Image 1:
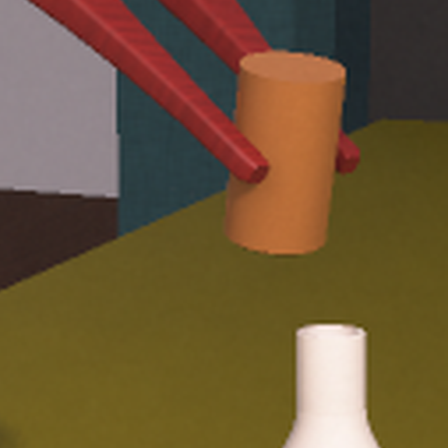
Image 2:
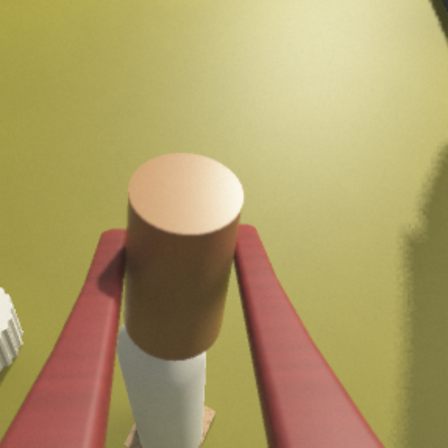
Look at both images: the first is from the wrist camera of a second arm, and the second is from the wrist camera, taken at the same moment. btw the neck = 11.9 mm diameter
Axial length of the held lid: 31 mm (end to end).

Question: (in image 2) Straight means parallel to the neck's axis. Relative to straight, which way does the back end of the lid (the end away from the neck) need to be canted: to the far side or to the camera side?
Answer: Camera side

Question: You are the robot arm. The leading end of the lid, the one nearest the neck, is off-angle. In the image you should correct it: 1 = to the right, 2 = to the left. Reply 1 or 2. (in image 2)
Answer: 1

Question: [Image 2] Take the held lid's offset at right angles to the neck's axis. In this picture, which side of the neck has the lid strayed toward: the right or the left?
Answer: It has strayed toward the right.

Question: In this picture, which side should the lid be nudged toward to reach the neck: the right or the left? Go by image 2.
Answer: It should be nudged toward the left.

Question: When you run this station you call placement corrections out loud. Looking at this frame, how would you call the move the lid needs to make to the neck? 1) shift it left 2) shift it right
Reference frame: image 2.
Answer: 1

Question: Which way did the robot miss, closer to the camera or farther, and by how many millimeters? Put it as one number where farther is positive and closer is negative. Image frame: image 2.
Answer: -10.3 mm
